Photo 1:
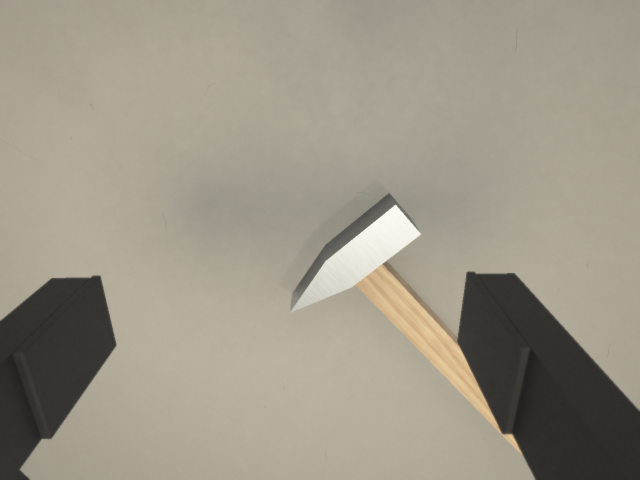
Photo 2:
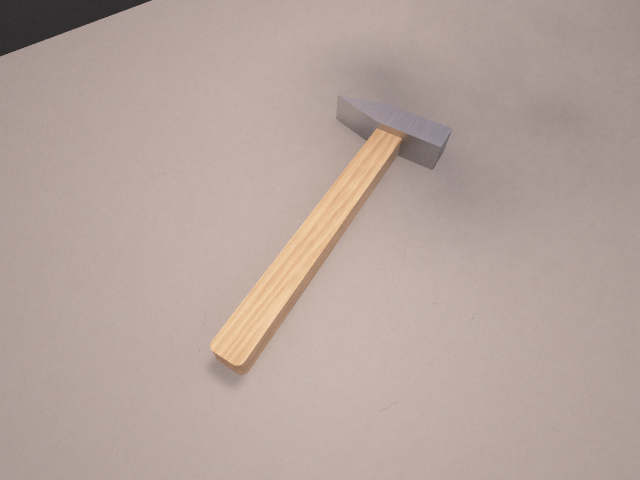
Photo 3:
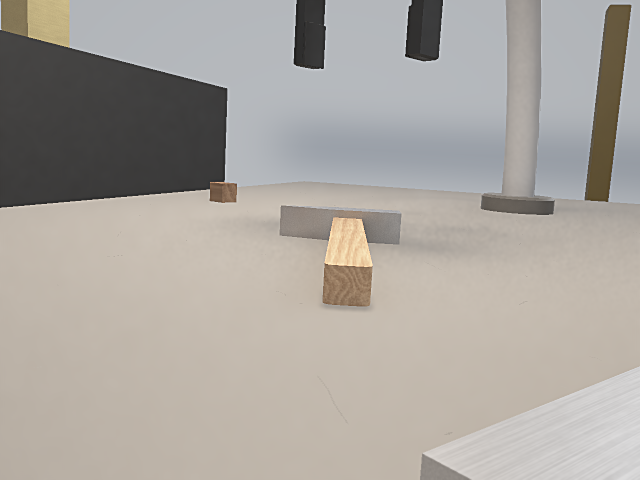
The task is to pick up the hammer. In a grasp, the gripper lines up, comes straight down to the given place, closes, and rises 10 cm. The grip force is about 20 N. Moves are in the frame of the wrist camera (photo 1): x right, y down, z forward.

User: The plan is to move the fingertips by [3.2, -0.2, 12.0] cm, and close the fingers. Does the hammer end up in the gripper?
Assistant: Yes

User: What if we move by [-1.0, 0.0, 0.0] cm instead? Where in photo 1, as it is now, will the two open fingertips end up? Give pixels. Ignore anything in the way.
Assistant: [75, 311] and [426, 307]

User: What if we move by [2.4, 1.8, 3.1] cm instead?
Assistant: [218, 347] and [499, 344]

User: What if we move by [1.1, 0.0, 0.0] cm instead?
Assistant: [148, 311] and [500, 307]

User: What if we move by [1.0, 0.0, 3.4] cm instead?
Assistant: [184, 295] and [458, 292]
